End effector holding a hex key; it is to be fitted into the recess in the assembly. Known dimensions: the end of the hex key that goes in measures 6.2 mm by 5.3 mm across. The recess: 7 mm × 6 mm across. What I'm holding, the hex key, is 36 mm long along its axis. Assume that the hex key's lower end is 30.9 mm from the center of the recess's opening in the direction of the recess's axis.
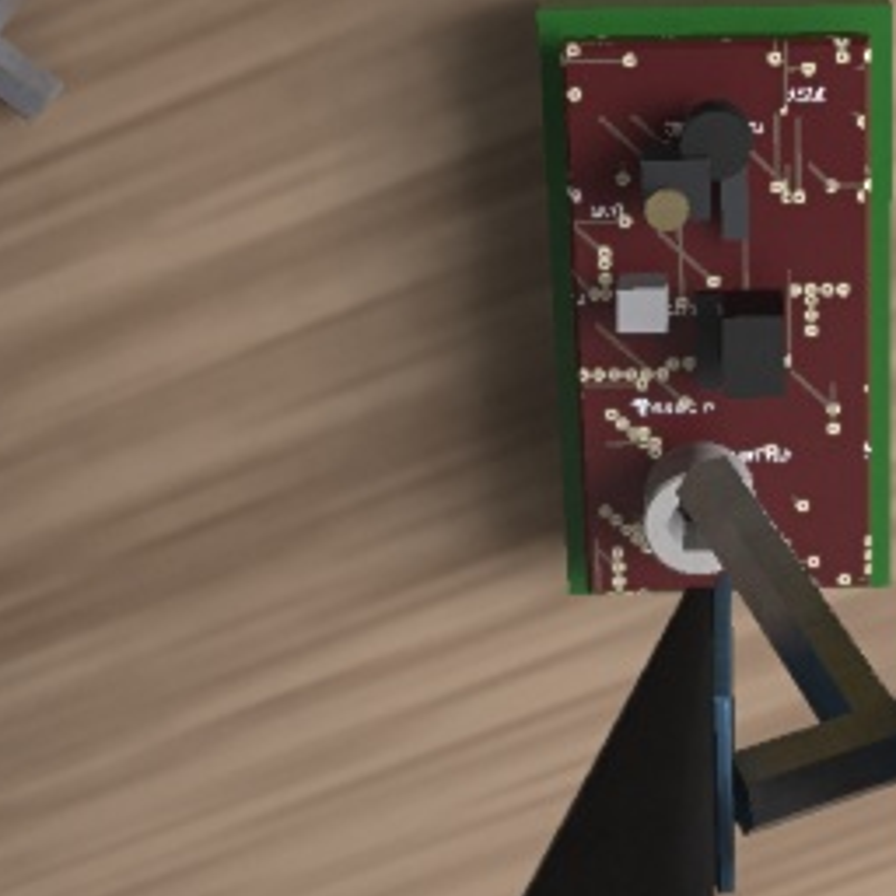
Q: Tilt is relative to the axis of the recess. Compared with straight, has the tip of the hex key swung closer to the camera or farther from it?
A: closer
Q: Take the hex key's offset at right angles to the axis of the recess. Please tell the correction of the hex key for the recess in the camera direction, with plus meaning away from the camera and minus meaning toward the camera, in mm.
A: +19.5 mm
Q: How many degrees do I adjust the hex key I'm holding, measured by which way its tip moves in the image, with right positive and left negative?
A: 24°
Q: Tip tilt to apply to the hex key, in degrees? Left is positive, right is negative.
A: -24°
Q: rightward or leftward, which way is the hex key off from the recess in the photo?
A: rightward
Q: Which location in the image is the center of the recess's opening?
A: [697, 525]
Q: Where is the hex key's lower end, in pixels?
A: [706, 481]
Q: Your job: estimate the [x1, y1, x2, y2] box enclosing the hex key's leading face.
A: [675, 453, 737, 508]
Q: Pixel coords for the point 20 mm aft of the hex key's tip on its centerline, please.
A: [805, 632]
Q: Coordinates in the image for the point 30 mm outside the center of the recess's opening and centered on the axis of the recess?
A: [690, 675]
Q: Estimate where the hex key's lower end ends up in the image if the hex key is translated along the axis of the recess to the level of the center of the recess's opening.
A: [712, 353]
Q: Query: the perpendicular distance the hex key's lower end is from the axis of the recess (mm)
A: 19.5
